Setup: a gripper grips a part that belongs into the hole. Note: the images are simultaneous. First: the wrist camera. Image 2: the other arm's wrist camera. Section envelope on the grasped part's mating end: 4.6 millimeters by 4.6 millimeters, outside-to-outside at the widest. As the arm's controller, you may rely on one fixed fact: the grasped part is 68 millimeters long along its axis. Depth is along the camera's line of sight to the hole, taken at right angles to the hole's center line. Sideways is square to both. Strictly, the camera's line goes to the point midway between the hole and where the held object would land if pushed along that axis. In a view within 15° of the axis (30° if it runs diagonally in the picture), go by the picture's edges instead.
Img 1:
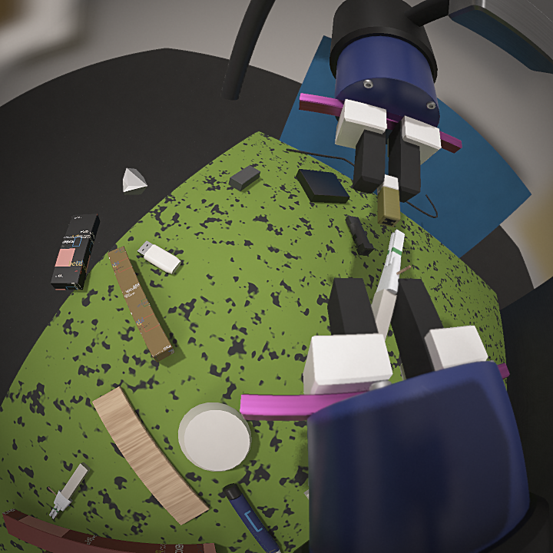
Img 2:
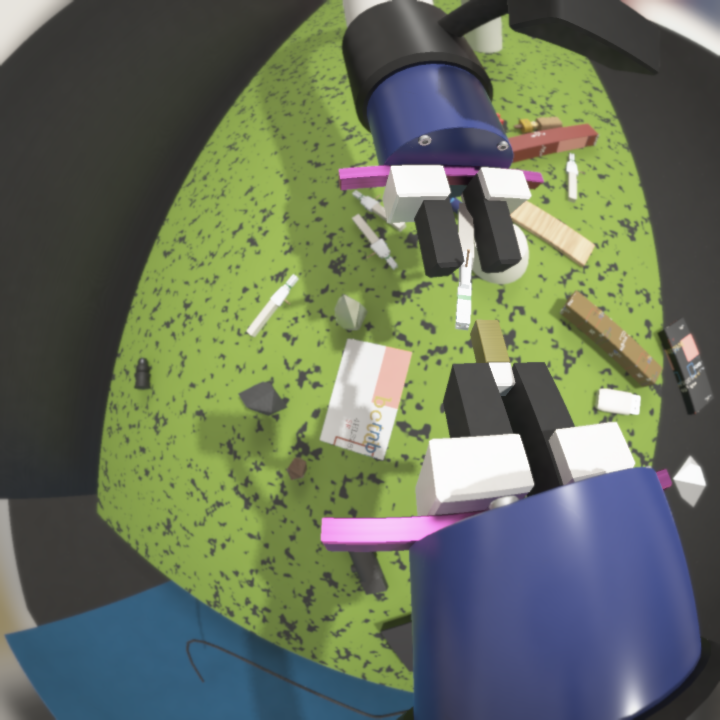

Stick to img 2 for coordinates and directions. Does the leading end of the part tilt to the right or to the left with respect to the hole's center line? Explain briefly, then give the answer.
Leading end at (462, 326)
50 mm back along its center line: (465, 232)
If it were straight, that would be at (439, 237)
The difference has a component of 26.3 px to the right
At about 2.21 px/mm, that's 26.3 / 2.21 = 11.9 mm
Its back end leans asin(11.9 / 50) = 14° that way, so its leading end points to the left
Answer: left
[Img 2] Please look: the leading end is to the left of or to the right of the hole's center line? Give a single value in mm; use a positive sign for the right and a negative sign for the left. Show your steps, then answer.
Leading end at (462, 326), hole at (483, 326)
Gap along the axis ≈ 2.8 mm
Pushed straight in, it lands at (463, 332)
Its miss has a component of 20.7 px to the left
Scale that way ≈ 2.9 px/mm
Offset = 20.7 / 2.9 = 7.1 mm
Answer: -7.1
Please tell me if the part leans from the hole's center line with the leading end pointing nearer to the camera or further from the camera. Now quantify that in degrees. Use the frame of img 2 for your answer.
0 deg
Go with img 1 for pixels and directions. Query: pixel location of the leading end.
(398, 233)
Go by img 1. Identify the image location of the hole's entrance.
(389, 222)
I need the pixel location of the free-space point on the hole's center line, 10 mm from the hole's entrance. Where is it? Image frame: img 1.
(389, 242)
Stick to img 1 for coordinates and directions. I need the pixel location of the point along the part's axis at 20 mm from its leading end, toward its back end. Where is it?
(390, 271)
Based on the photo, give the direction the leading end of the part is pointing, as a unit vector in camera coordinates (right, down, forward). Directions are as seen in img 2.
[-0.22, 0.88, -0.42]
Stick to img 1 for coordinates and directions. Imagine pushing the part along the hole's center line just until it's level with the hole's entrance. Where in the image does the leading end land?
(397, 228)
